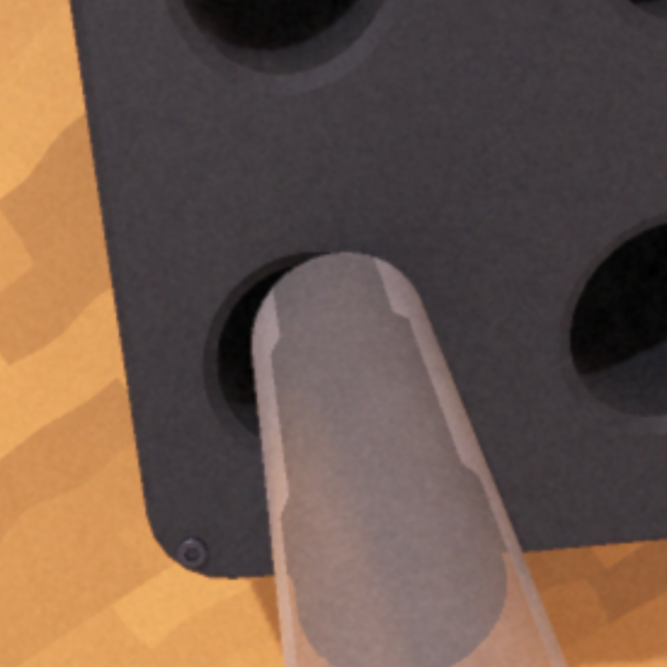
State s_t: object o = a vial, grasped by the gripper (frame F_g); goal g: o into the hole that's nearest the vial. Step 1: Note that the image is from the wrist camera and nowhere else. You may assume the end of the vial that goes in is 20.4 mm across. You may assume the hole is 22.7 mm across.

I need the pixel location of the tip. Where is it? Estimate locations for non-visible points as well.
(338, 339)
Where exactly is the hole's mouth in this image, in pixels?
(311, 365)
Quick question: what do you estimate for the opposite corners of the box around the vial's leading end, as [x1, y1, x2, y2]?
[260, 259, 416, 413]
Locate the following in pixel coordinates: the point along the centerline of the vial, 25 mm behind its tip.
(361, 432)
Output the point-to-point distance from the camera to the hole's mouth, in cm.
15.7 cm
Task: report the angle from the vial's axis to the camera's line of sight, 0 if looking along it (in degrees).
22
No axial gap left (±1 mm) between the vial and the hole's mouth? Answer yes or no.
yes
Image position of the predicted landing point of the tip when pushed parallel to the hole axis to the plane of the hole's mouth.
(338, 337)
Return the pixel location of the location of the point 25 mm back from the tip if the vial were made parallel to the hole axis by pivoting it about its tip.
(355, 416)
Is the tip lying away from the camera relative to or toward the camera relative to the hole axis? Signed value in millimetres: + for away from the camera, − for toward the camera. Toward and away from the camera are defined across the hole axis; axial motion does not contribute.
-2.6
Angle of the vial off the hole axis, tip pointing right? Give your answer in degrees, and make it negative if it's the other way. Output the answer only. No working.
-1
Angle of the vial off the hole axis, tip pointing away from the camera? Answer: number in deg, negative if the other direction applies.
-4
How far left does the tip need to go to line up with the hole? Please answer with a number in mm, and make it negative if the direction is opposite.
3.7
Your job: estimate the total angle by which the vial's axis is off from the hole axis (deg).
4
